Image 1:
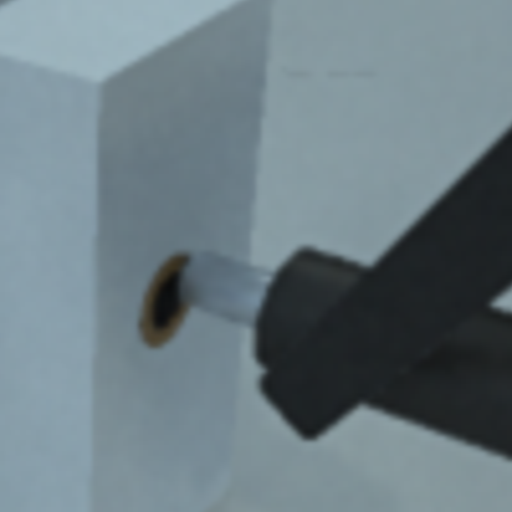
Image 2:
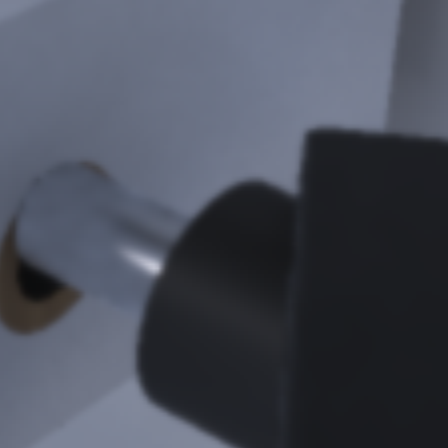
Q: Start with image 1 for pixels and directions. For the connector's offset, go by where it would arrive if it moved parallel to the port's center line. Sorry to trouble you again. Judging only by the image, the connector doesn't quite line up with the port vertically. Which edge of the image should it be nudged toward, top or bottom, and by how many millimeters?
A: Bottom, 2.9 mm
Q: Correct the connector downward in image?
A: Yes
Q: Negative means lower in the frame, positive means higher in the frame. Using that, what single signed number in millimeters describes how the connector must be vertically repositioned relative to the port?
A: -2.9 mm
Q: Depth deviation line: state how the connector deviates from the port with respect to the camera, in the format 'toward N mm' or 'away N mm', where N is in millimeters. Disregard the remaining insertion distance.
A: away 1.8 mm
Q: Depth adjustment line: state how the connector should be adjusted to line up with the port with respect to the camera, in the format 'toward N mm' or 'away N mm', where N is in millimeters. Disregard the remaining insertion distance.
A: toward 1.8 mm
